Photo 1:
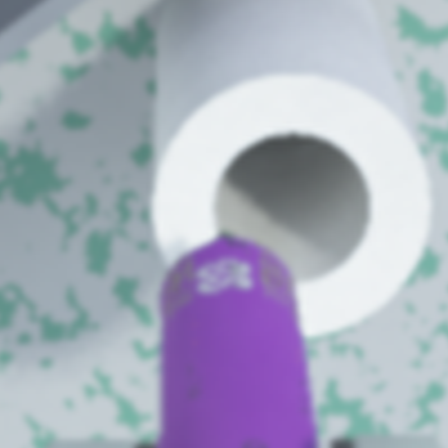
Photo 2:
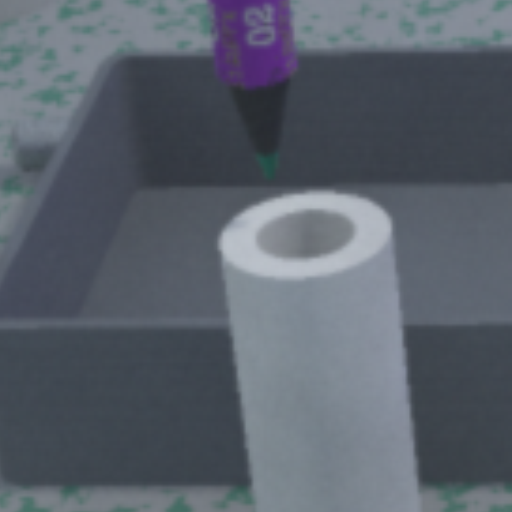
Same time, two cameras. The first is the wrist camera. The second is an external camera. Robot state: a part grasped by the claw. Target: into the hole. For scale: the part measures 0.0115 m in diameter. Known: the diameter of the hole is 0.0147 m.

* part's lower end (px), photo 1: (224, 236)
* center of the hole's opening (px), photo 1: (291, 208)
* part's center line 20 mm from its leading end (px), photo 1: (229, 312)
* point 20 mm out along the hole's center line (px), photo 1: (302, 280)
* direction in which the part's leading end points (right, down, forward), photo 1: [0.02, -0.32, 0.95]
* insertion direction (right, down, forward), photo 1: [0.02, -0.32, 0.95]
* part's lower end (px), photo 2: (270, 177)
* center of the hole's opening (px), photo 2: (305, 234)
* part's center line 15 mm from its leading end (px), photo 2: (259, 86)
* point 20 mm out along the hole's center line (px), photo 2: (291, 114)
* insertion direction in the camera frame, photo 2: [0.04, 0.89, 0.46]
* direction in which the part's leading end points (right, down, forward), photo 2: [0.04, 0.89, 0.46]
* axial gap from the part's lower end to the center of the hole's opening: 7.6 mm
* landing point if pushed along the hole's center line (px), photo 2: (275, 221)
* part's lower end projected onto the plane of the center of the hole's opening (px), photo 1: (222, 210)
